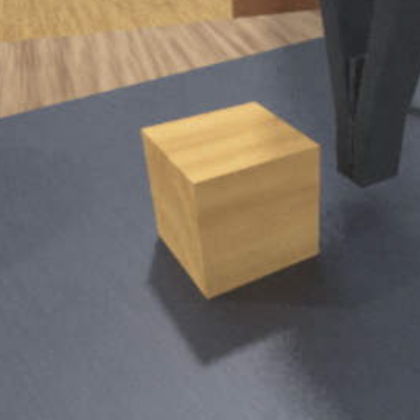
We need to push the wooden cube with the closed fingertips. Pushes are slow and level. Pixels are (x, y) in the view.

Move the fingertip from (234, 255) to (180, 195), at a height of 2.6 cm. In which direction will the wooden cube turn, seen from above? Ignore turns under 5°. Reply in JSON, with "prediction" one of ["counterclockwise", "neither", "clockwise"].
{"prediction": "clockwise"}
